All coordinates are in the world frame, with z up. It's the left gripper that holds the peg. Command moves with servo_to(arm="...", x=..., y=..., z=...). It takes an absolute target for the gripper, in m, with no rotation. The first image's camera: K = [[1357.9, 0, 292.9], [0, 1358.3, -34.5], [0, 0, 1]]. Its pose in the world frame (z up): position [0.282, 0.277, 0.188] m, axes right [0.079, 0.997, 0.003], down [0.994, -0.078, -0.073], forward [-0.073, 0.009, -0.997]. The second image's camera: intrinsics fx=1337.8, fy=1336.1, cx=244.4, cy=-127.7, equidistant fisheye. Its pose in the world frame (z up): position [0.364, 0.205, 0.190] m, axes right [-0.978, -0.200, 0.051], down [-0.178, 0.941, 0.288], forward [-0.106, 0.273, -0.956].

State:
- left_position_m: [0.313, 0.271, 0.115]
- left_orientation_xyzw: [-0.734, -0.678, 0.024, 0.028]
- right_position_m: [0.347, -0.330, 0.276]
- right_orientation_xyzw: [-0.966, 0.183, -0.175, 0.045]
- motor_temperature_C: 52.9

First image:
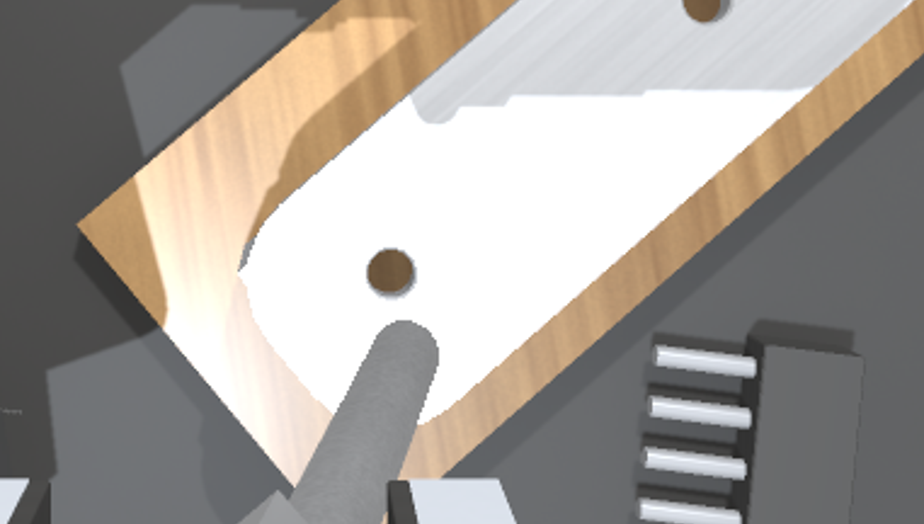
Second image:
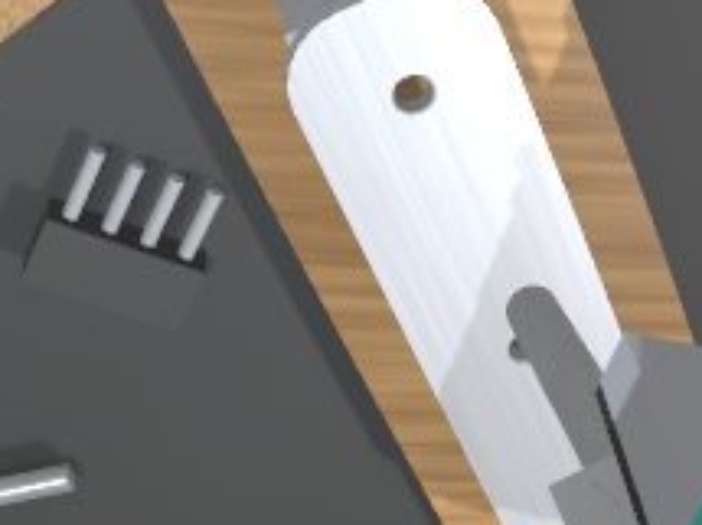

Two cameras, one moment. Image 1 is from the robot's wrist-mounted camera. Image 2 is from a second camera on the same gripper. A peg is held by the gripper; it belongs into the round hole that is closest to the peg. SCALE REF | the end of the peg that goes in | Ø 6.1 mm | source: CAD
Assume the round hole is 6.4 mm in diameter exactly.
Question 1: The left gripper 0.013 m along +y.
servo_to(arm="left", x=0.313, y=0.284, z=0.115)
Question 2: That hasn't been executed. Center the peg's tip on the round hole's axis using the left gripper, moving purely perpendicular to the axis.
servo_to(arm="left", x=0.316, y=0.274, z=0.115)
